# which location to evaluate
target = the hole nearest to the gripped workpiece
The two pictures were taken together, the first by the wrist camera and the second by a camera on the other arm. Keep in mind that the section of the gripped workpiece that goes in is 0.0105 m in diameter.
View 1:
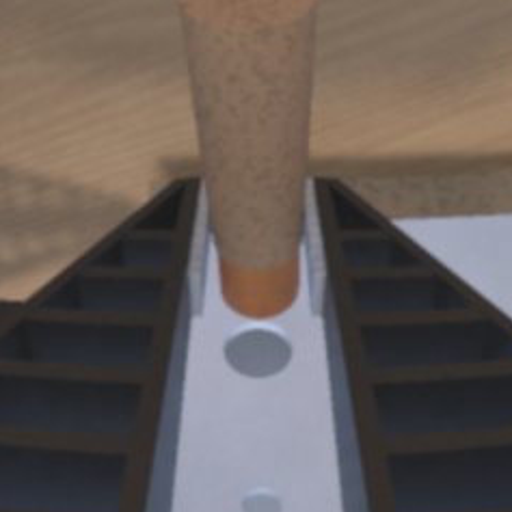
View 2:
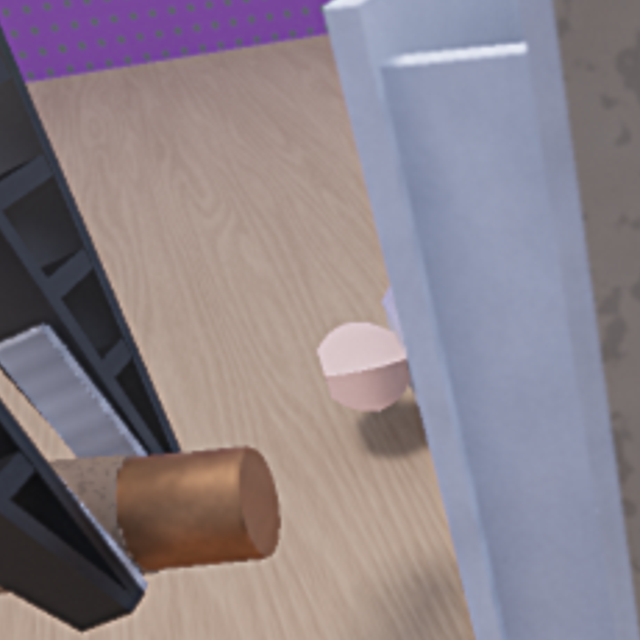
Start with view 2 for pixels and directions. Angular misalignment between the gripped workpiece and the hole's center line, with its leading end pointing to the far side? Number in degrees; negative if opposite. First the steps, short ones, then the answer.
Leading end at (260, 502)
10 mm back along its center line: (153, 513)
If it were straight, that would be at (154, 512)
The difference has a component of 1.4 px to the near side
At about 5.11 px/mm, that's 1.4 / 5.11 = 0.3 mm
Its tail end leans asin(0.3 / 10) = 2° that way, so its leading end points to the far side
Answer: +2
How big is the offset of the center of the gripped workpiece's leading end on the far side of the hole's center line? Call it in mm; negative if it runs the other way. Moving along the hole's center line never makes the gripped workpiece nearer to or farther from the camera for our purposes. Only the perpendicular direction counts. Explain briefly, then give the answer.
View 2: leading end at (260, 502), hole at (507, 527)
View 1: leading end at (260, 289), hole at (258, 349)
Let g be the gap along the axis, d the offset away from view 2's camera, and s the offset downward in view 2
s ≈ -4.5 mm
In view 2 it looks 22.3 mm out along the axis: 0.99 g - 0.17 d = 22.3
In view 1 it looks 0.2 mm across the axis (right is positive): 0.87 d - 0.5 s = 0.2
Solving: g = 22.1 mm, d = -2.4 mm
Answer: -2.4
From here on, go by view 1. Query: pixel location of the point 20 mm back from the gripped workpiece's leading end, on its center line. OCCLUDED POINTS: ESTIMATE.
(255, 182)
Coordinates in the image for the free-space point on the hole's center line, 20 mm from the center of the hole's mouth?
(258, 270)
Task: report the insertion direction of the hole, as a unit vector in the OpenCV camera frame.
[0.00, 0.81, 0.58]
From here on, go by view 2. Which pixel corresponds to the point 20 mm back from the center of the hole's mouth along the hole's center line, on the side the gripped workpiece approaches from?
(299, 547)
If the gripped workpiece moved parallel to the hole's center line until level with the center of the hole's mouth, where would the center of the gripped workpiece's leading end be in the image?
(498, 480)
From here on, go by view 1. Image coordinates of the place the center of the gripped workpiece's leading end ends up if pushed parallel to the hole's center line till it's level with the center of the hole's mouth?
(259, 375)
